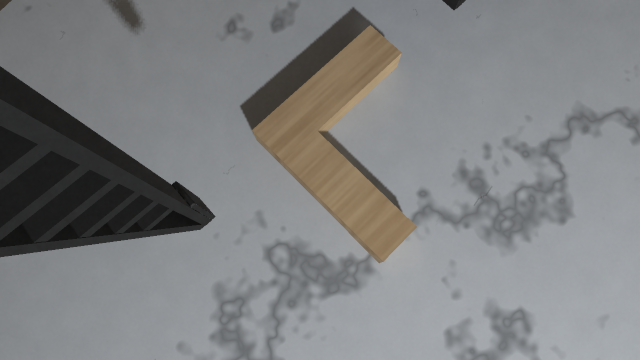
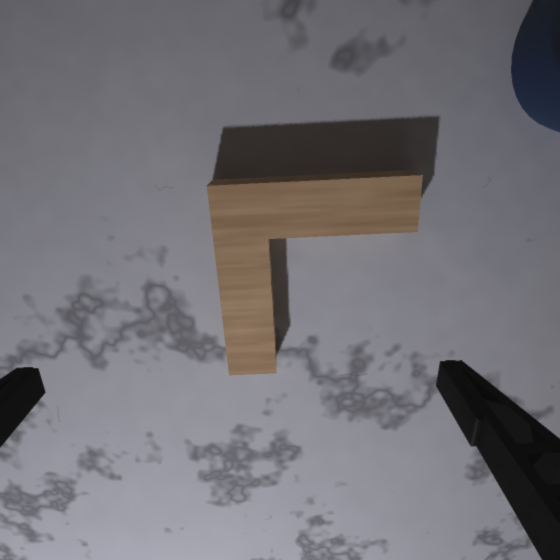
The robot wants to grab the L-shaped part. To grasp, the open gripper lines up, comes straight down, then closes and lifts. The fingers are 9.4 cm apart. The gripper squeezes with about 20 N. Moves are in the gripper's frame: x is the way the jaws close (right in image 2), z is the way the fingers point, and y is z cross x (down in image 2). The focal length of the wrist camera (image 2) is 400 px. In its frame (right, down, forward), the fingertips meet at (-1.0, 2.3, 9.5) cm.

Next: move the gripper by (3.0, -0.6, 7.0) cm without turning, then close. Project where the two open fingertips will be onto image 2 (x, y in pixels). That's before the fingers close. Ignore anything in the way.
(211, 256) and (449, 251)

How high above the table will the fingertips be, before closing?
0.7 cm

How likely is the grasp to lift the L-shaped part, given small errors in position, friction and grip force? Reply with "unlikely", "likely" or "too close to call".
likely

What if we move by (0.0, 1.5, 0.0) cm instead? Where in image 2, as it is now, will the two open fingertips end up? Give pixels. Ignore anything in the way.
(57, 428) and (428, 422)
